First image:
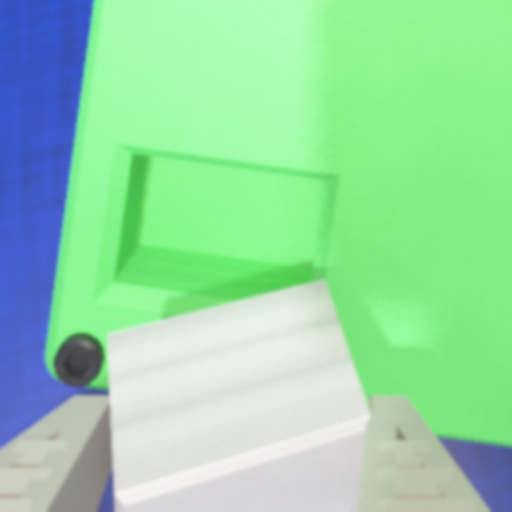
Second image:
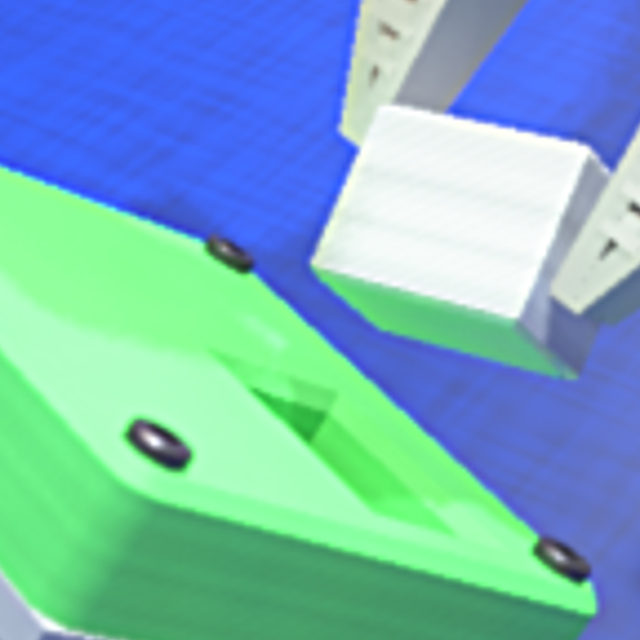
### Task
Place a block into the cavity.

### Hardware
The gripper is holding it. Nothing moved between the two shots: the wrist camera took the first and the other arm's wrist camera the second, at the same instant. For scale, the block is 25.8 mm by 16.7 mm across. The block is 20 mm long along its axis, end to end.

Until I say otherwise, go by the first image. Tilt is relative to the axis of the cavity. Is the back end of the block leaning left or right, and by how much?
Right, 24°

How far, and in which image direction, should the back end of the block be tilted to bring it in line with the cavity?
24° to the left

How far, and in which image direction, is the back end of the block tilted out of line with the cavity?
24° to the right

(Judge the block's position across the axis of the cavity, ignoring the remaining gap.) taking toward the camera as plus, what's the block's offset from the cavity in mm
-5.2 mm

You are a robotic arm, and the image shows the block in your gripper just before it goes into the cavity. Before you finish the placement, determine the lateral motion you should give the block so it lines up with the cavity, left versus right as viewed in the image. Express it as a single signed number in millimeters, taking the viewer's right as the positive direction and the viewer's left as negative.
-5.7 mm

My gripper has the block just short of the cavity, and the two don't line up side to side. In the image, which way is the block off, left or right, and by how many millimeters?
Right, 5.7 mm

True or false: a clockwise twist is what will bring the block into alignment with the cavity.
True

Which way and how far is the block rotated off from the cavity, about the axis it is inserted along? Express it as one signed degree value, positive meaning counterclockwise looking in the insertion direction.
+8°

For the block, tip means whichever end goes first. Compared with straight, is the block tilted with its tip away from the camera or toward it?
It's tilted with its tip toward the camera.

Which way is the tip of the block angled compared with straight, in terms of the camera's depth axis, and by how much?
Toward the camera, 6°

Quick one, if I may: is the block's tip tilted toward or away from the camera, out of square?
Toward
